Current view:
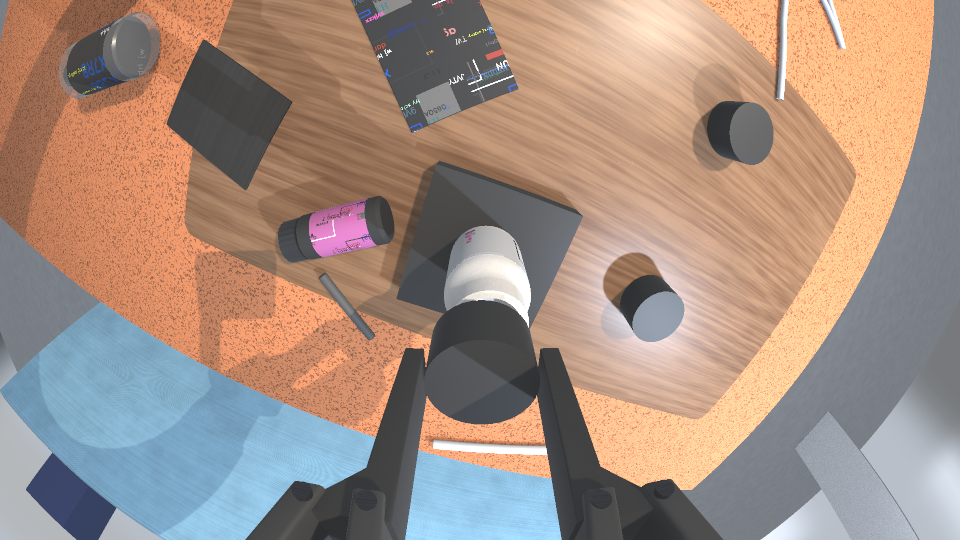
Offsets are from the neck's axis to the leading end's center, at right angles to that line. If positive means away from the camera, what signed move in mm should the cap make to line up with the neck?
-2 mm

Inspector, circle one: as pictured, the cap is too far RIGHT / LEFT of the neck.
Left
